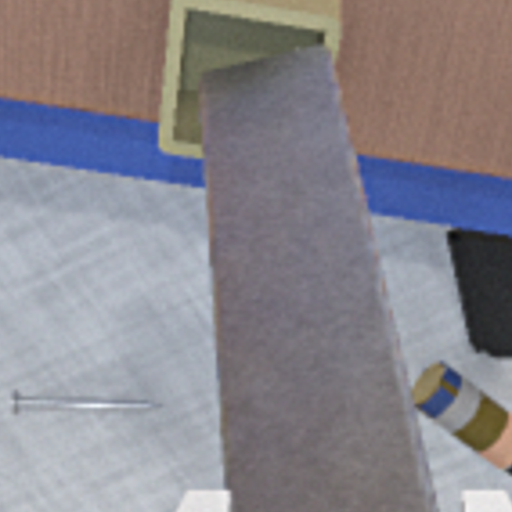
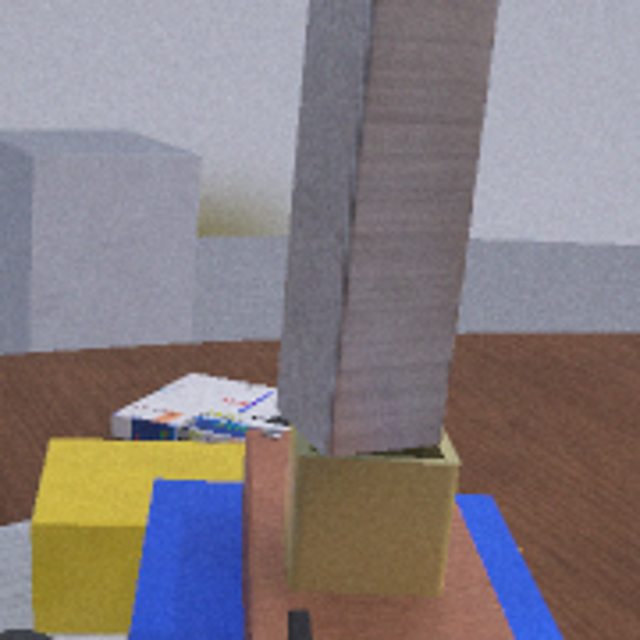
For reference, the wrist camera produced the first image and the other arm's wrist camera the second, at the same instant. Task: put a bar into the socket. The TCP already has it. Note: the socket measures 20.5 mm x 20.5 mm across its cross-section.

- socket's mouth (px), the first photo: (247, 87)
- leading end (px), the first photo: (277, 121)
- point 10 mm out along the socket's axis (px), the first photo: (245, 115)
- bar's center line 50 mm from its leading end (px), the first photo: (304, 296)
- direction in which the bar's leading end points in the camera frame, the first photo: [-0.10, -0.67, 0.74]
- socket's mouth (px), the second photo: (372, 433)
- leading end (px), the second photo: (357, 424)
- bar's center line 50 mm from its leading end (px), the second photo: (391, 102)
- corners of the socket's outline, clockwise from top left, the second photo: (304, 410), (426, 417), (445, 459), (311, 452)
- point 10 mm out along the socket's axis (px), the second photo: (378, 373)
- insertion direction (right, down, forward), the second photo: [-0.09, 0.89, 0.45]
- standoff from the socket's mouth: 3.1 mm
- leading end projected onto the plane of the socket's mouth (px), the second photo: (355, 443)
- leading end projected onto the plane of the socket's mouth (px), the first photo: (278, 112)
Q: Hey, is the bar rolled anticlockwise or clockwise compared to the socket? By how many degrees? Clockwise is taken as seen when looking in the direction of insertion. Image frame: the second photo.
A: anticlockwise, 21°
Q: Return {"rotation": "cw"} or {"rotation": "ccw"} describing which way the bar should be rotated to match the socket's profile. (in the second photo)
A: {"rotation": "cw"}
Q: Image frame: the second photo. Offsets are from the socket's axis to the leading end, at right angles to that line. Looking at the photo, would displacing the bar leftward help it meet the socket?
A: No
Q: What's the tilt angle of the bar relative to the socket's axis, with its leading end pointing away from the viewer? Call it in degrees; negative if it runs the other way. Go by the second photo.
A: 5
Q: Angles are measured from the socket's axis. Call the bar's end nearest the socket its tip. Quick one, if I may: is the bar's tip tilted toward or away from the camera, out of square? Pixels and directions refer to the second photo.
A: Away
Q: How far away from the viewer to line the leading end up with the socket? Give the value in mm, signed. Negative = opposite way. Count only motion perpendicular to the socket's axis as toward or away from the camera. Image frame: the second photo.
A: 5.5
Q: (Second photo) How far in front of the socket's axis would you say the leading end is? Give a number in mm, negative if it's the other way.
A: 5.5
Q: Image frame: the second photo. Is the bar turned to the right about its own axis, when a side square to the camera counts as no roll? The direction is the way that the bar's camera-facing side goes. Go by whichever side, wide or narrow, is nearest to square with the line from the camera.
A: yes
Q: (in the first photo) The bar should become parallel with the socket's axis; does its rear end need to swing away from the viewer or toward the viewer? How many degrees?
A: toward, 1°
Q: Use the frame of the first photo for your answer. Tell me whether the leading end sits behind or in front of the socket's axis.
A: behind
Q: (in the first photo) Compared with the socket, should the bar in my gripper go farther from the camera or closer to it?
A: It should go closer to the camera.
